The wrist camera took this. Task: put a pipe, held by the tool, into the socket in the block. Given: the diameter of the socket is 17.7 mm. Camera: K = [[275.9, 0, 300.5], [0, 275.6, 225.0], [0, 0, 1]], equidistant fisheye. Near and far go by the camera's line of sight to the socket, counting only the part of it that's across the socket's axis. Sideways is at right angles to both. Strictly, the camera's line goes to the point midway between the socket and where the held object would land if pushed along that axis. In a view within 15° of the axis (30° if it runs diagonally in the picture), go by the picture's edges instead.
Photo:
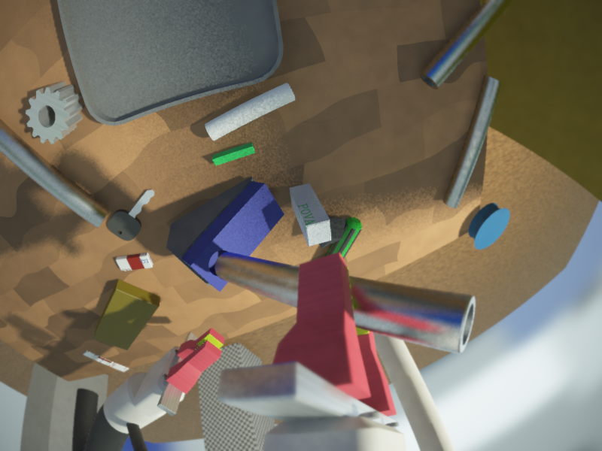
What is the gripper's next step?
Swing the pipe's back end 8 deg down in the image and 9 deg farther from the camera, pivoting on its tip. Move the pipe 0.8 mm down in the image and 3.0 mm farther from the camera. Then slide it straight in.
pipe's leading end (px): (227, 266)
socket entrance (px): (220, 263)
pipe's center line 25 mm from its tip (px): (250, 273)
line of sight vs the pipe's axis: 30 deg
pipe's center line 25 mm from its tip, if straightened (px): (252, 281)
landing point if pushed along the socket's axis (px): (218, 260)
